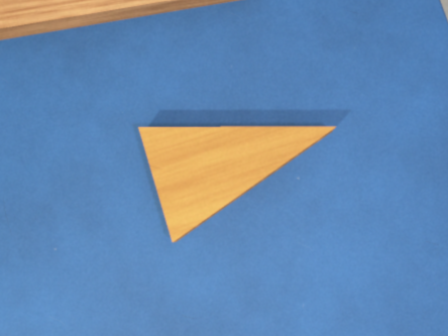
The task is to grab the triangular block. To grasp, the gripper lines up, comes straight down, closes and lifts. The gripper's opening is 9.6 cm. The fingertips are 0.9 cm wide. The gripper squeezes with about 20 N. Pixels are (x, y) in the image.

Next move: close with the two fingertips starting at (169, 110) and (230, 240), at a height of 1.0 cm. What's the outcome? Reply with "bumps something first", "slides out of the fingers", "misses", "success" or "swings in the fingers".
success
